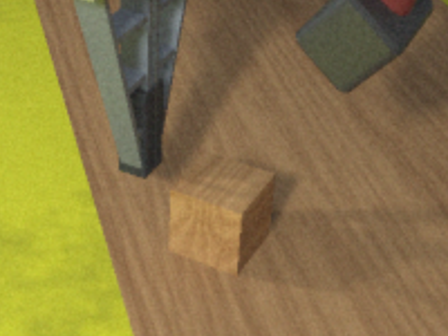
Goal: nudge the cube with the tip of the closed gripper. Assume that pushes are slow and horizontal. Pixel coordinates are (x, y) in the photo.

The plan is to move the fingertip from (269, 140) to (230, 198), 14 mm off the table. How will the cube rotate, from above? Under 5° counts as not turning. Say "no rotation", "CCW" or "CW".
no rotation
